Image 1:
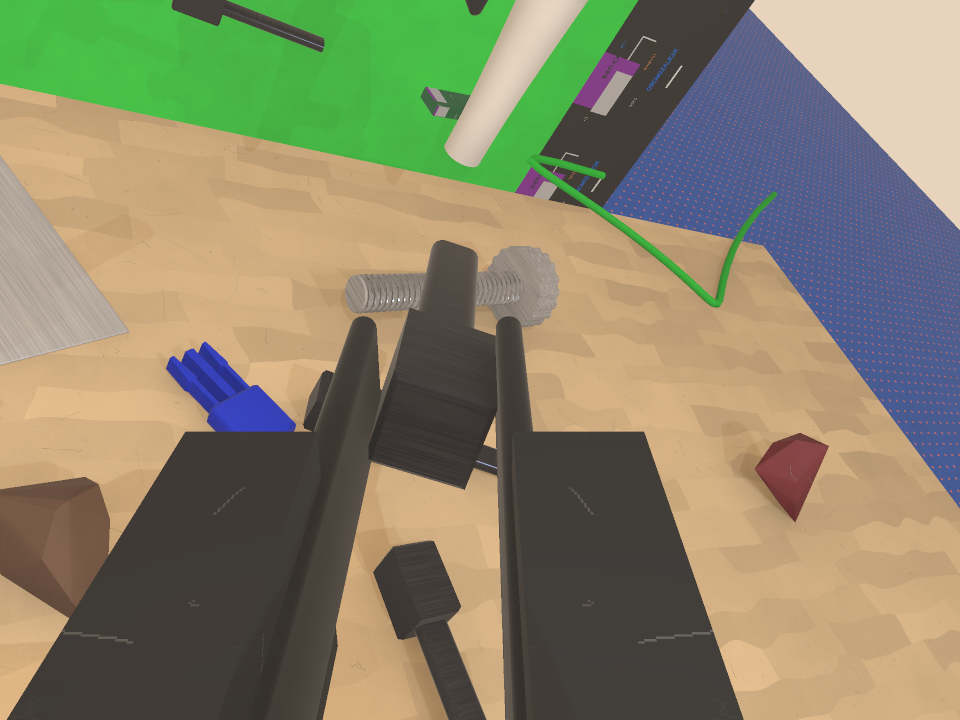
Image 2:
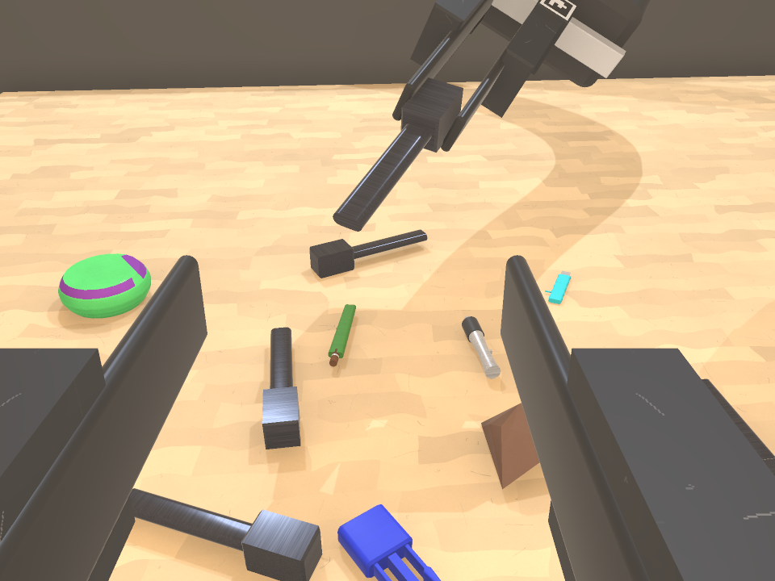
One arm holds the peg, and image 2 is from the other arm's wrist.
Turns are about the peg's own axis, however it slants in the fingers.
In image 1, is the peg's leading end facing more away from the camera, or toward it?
Away
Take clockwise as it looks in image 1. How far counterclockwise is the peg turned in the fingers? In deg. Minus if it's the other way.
-19
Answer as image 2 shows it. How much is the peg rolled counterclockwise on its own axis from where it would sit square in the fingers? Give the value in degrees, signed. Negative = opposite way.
19
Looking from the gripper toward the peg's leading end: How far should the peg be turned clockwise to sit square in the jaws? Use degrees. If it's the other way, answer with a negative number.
-19
